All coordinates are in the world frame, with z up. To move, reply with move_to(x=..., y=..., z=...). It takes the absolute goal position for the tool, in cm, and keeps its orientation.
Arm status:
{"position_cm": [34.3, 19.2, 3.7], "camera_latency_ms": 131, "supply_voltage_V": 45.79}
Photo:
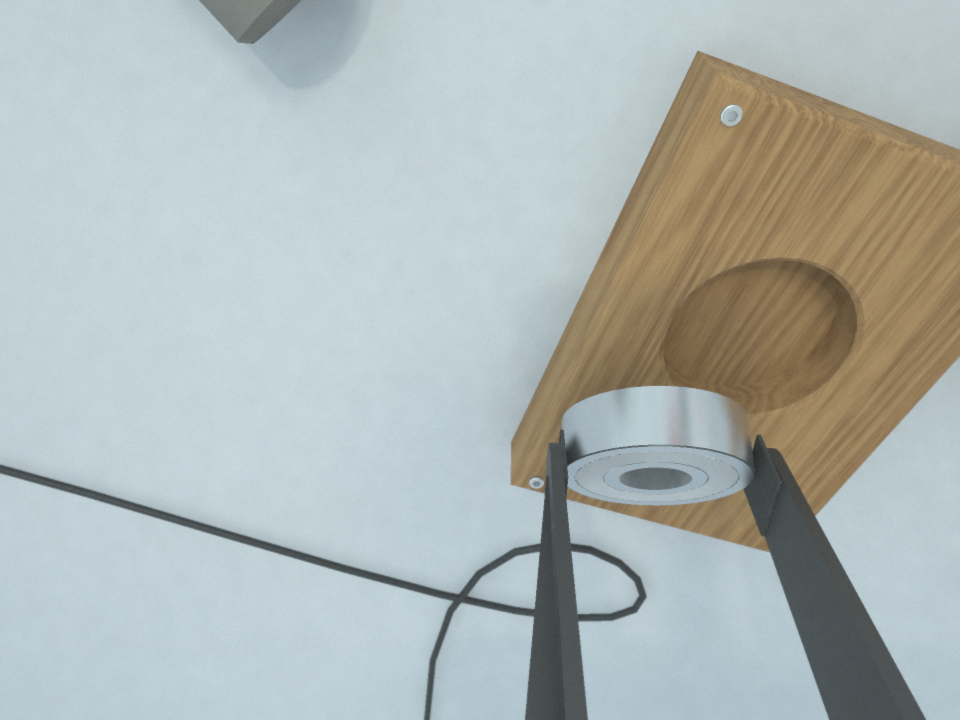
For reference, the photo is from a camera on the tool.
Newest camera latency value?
131 ms

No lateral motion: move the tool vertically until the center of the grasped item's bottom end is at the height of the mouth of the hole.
move_to(x=34.3, y=19.2, z=2.7)
